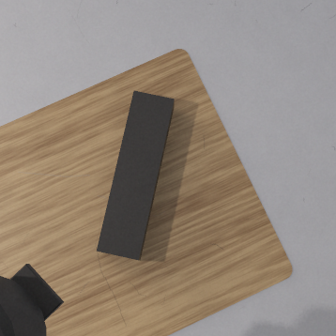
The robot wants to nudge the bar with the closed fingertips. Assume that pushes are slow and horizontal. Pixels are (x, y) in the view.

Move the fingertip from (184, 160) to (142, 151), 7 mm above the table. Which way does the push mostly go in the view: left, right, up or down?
left

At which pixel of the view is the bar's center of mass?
(137, 175)

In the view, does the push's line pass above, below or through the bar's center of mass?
Above it

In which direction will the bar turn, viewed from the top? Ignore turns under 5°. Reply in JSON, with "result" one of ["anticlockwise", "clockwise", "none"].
{"result": "anticlockwise"}
